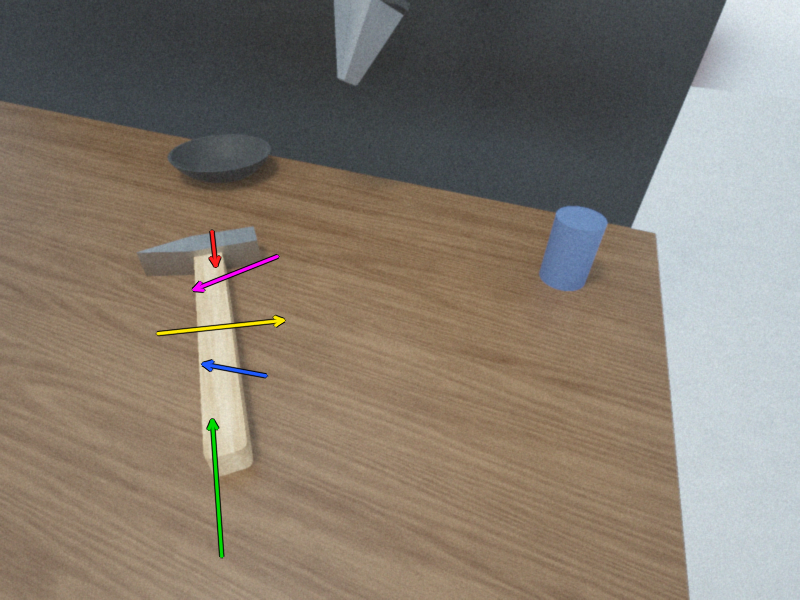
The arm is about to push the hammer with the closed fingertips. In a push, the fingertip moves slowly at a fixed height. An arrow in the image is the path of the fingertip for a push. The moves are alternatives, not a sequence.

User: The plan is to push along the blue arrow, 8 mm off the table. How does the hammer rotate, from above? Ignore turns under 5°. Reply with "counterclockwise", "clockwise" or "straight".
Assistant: clockwise

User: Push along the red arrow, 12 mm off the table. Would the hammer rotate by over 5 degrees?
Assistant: No.

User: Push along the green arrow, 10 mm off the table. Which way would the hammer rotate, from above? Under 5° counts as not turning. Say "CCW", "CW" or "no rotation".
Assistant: no rotation
